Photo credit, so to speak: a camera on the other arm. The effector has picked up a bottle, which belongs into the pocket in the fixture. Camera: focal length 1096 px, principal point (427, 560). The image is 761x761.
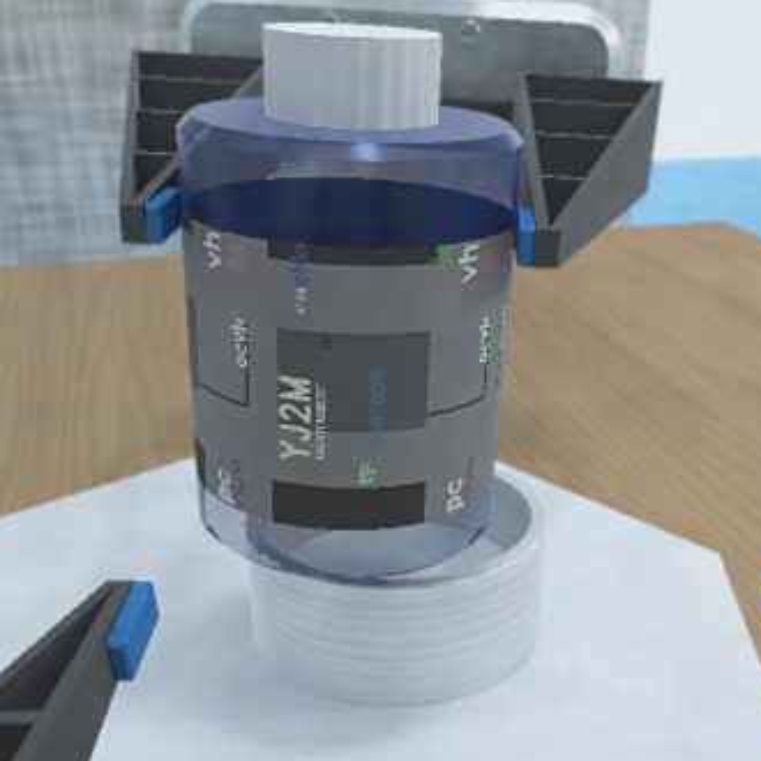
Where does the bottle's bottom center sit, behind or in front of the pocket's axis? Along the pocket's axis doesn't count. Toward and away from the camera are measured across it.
In front
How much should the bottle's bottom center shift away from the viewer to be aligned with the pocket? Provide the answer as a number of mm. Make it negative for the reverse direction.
19.3
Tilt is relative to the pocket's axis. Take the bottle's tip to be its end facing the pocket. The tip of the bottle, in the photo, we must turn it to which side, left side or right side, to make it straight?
right
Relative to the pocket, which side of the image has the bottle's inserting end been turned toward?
Left
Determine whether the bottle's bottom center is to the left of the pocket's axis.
Yes
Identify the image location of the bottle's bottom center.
(345, 512)
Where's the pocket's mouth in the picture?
(395, 511)
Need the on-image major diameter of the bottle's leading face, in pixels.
268 px
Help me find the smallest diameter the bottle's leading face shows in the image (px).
121 px
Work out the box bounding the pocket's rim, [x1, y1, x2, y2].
[259, 457, 531, 579]
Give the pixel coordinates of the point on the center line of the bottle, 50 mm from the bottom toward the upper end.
(350, 236)
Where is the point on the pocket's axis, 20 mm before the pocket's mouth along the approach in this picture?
(394, 419)
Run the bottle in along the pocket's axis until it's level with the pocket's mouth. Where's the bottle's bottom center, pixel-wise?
(347, 558)
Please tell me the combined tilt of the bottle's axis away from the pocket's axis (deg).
3 degrees
